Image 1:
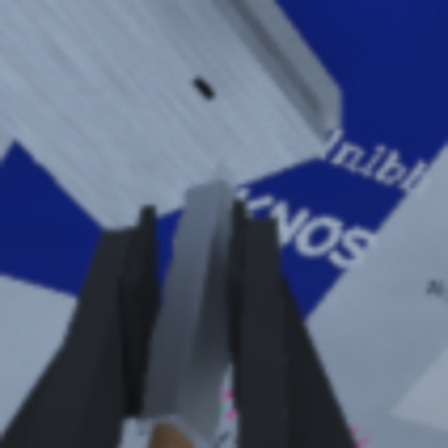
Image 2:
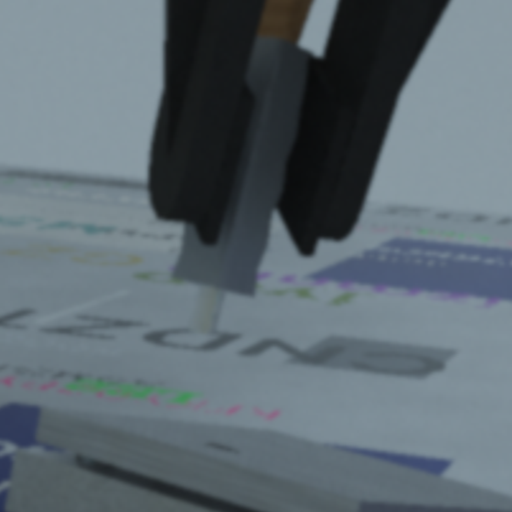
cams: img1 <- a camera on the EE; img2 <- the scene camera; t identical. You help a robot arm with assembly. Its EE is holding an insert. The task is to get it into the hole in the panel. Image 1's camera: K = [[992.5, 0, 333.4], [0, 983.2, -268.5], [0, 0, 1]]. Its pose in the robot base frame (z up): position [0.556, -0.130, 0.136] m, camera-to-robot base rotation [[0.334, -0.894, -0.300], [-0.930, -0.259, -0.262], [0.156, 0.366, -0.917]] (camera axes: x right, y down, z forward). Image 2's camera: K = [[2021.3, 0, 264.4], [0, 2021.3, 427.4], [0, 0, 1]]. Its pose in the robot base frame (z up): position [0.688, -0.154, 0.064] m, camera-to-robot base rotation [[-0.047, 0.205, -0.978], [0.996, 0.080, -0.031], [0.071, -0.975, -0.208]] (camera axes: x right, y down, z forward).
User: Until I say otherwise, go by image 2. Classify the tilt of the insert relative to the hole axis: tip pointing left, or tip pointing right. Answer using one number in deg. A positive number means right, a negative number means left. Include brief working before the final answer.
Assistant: Tip at x=200, y=332
30 mm back along its center line: x=263, y=88
If it were straight, that would be at x=248, y=83
The difference has a component of 15.4 px right
At about 8.44 px/mm, that's 15.4 / 8.44 = 1.8 mm
Its back end leans asin(1.8 / 30) = 3° that way, so its tip points left
Answer: -3
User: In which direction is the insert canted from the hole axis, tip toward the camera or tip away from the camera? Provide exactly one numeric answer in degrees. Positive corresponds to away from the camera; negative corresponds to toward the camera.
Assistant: -4
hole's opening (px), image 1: x=204, y=88
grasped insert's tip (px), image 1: x=226, y=168
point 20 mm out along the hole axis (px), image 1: x=187, y=199
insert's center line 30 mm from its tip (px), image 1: x=183, y=386
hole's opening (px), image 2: x=221, y=447
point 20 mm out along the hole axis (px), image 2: x=253, y=282
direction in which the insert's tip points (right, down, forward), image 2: [-0.25, 0.97, 0.02]
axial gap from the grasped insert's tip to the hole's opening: 12.9 mm
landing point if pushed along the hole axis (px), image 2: x=180, y=438
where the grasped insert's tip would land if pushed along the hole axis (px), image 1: x=233, y=99
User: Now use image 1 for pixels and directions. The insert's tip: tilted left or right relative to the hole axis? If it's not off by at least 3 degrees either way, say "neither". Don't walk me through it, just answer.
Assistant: right
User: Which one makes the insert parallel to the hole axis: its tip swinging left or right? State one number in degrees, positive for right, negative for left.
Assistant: -4
